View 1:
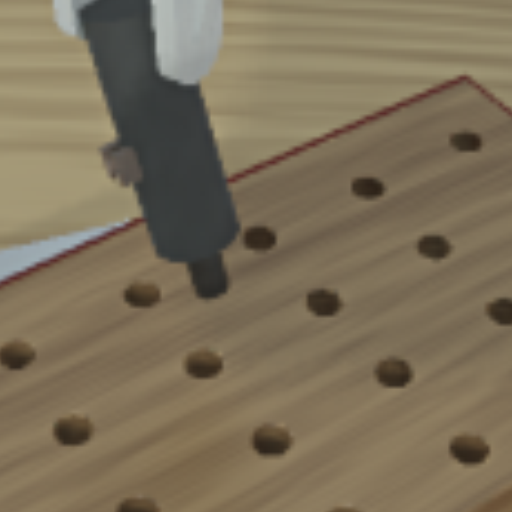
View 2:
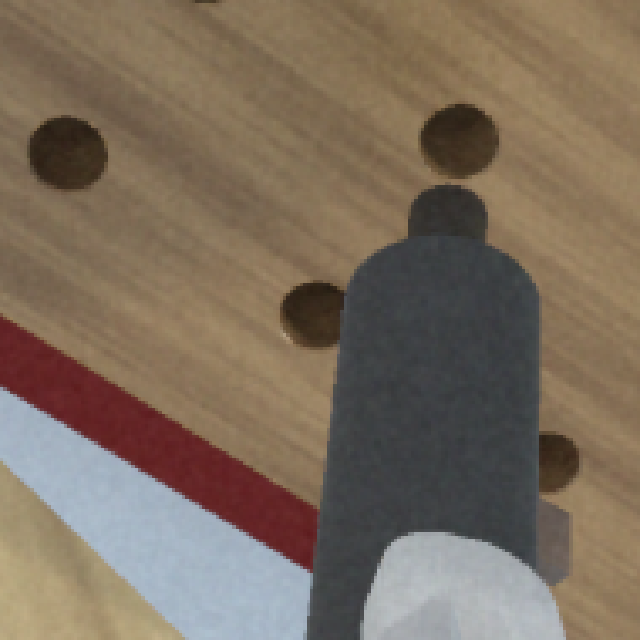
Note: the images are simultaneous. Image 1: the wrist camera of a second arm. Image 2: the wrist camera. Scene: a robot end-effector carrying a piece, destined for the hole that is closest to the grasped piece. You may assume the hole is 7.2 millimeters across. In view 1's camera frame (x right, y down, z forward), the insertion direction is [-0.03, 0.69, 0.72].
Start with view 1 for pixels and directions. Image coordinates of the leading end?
(212, 289)
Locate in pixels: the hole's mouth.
(203, 363)
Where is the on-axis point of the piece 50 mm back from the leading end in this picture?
(136, 38)
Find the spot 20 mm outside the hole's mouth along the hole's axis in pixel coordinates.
(201, 288)
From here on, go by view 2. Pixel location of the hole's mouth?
(458, 143)
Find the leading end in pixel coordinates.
(448, 213)
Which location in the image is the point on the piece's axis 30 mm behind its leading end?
(430, 487)
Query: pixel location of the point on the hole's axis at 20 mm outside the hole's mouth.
(474, 237)
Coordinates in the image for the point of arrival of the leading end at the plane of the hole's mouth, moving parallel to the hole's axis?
(436, 129)
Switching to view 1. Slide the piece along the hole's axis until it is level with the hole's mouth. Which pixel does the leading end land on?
(214, 357)
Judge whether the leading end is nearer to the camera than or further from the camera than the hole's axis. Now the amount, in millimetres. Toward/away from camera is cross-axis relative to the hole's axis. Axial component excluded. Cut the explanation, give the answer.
further, 1.4 mm
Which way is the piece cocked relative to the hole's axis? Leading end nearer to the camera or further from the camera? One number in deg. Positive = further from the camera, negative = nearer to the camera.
-11
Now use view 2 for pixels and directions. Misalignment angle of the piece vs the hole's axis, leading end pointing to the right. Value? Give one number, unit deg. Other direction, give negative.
8
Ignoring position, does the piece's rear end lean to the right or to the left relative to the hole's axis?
left
